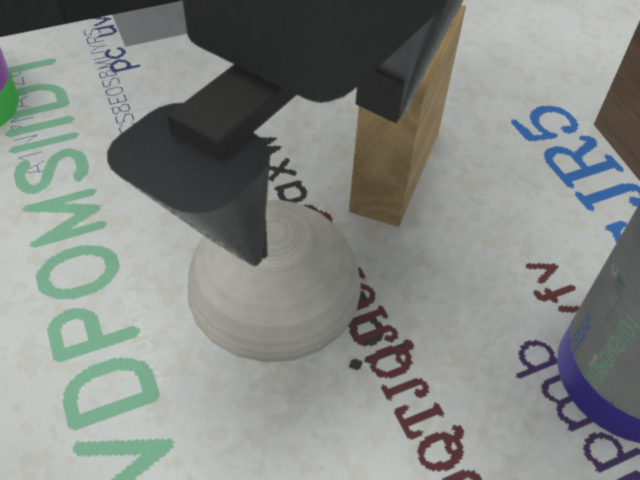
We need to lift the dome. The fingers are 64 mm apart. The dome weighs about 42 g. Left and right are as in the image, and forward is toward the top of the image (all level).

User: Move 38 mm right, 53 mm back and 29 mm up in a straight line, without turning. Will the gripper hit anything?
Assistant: No.
